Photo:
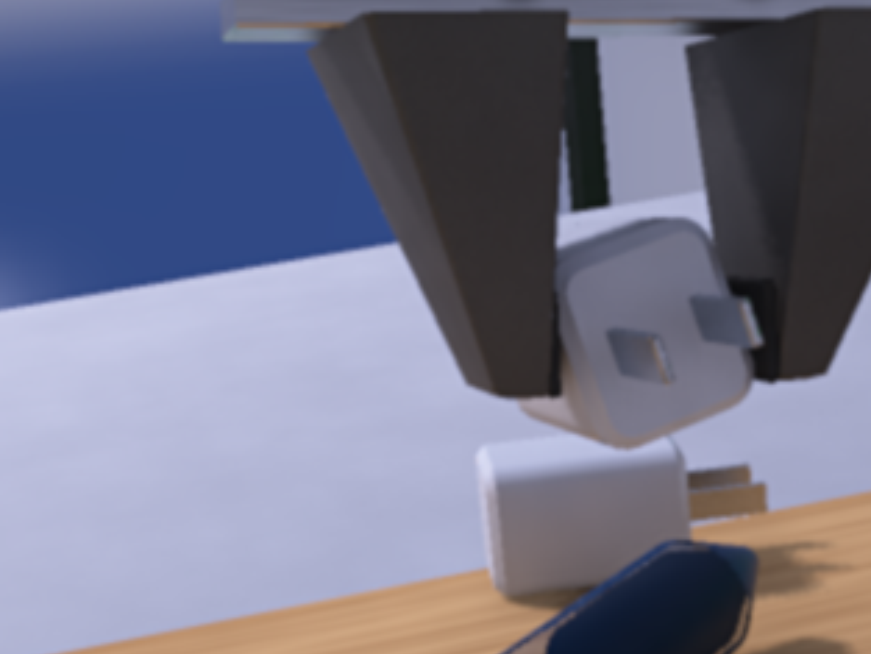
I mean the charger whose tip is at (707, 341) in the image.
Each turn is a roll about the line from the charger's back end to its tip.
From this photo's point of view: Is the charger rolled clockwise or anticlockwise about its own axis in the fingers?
Anticlockwise
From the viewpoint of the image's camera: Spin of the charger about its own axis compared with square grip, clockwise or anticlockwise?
Anticlockwise
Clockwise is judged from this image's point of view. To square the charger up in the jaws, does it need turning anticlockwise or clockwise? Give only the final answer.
Clockwise
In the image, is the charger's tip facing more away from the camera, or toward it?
Toward
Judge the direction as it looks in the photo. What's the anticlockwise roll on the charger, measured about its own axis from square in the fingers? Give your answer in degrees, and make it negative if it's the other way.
17.8
